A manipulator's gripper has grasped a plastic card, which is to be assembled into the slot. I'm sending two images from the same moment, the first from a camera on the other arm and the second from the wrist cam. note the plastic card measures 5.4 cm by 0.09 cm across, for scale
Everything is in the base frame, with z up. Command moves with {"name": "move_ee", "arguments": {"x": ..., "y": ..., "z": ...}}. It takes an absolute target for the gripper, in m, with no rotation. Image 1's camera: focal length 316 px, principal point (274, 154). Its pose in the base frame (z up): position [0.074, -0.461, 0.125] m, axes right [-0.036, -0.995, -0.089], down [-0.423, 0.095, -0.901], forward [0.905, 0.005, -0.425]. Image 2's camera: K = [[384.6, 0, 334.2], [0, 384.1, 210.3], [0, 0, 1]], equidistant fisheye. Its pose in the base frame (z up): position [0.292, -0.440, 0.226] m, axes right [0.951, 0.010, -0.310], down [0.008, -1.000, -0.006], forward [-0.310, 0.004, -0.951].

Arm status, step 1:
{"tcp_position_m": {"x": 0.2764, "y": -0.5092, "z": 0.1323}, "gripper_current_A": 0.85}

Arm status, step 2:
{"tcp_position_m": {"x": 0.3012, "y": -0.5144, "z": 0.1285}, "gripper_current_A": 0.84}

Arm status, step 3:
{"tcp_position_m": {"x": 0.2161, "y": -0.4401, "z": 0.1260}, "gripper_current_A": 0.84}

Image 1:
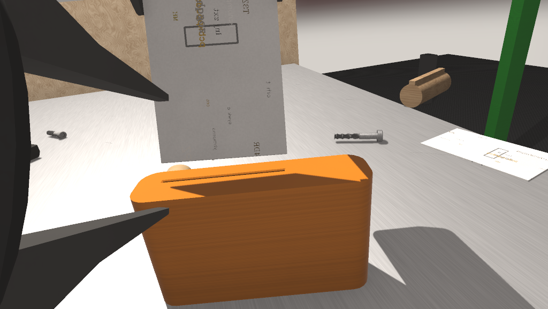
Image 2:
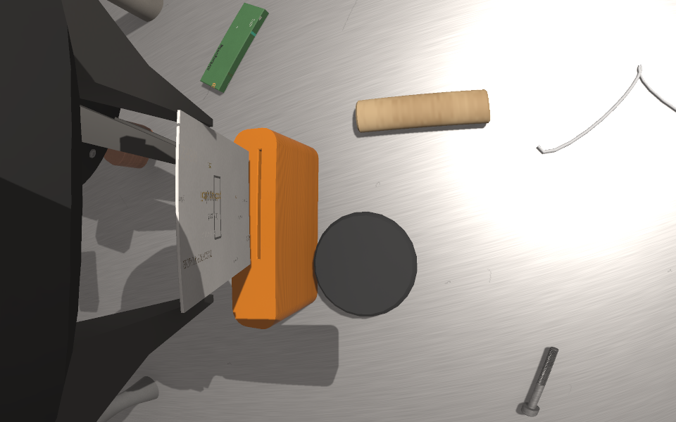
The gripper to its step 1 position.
{"name": "move_ee", "arguments": {"x": 0.2764, "y": -0.5092, "z": 0.1323}}
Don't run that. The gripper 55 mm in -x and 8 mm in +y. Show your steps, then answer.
Now at {"x": 0.2161, "y": -0.4401, "z": 0.1260}
Move by {"x": -0.0550, "y": 0.0080, "z": 0.0000}
x: 0.2161 - 0.0550 = 0.1611
y: -0.4401 + 0.0080 = -0.4321
z: 0.1260 + 0.0000 = 0.1260
=> {"name": "move_ee", "arguments": {"x": 0.1611, "y": -0.4321, "z": 0.1260}}
